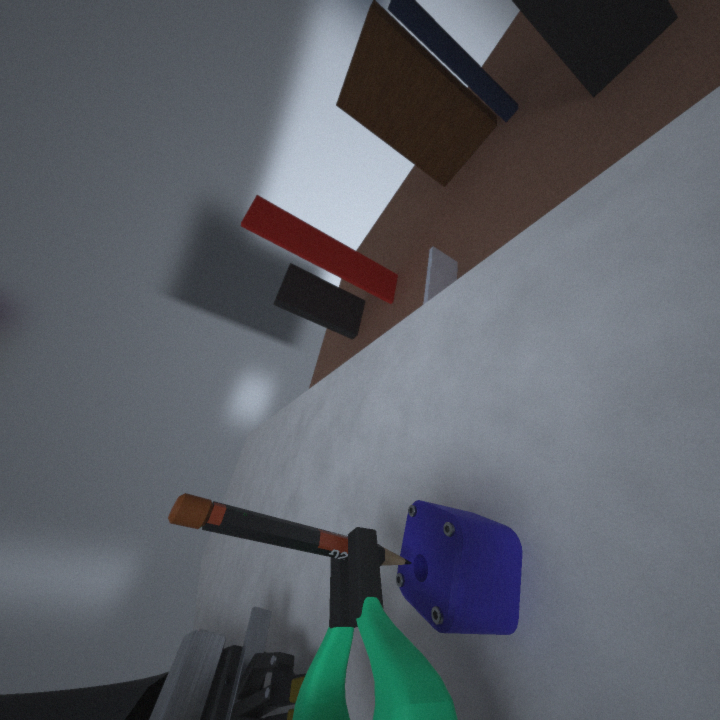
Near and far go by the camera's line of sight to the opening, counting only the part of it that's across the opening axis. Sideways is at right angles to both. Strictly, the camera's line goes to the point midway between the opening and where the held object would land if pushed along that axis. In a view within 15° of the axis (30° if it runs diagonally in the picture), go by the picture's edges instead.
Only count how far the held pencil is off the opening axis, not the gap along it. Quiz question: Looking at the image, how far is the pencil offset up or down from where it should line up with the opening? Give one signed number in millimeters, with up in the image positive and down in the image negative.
+1.1 mm
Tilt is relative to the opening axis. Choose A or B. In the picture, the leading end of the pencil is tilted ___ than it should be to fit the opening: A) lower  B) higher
A
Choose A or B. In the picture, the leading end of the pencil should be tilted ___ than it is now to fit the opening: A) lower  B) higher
B
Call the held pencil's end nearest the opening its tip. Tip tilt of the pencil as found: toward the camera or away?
As found, the tip is tilted 9° away from the camera.
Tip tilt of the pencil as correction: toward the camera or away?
As correction, the tip should be tilted 9° toward the camera.
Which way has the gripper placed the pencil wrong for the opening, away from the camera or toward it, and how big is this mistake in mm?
Toward the camera, 1.8 mm.
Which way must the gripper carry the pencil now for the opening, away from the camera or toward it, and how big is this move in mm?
Away from the camera, 1.8 mm.
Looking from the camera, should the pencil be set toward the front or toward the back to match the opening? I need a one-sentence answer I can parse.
It should be set toward the back.
